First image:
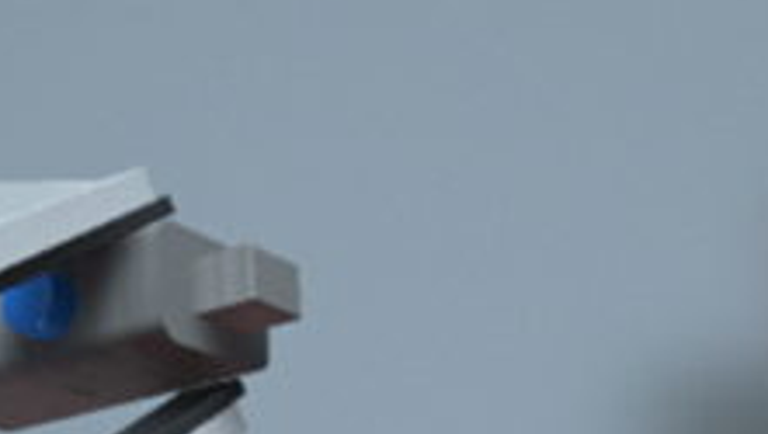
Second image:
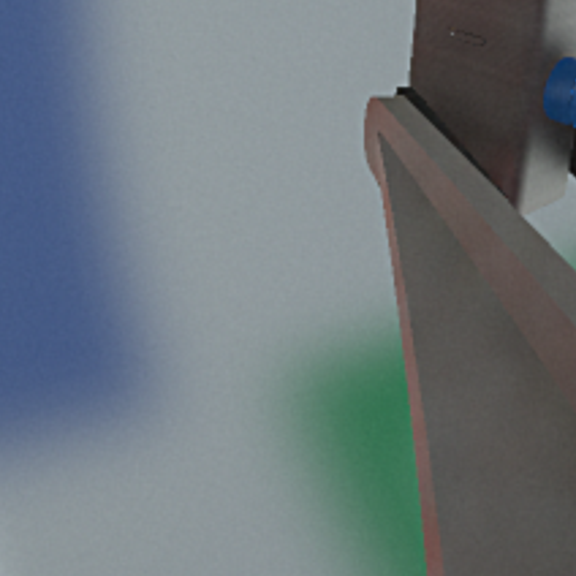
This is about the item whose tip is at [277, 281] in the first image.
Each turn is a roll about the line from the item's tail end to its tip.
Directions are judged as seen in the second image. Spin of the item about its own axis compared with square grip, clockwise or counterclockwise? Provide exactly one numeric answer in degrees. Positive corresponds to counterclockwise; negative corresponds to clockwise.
32
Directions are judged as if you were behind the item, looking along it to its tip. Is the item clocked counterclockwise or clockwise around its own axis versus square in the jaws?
counterclockwise
